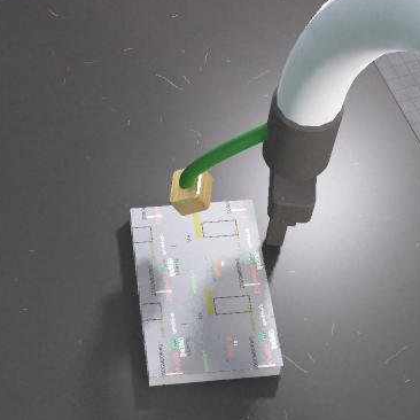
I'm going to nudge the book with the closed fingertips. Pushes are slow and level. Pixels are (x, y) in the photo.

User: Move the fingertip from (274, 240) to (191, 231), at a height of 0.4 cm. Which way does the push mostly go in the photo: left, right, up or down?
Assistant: left

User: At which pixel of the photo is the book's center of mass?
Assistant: (202, 288)

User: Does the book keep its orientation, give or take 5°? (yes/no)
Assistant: no
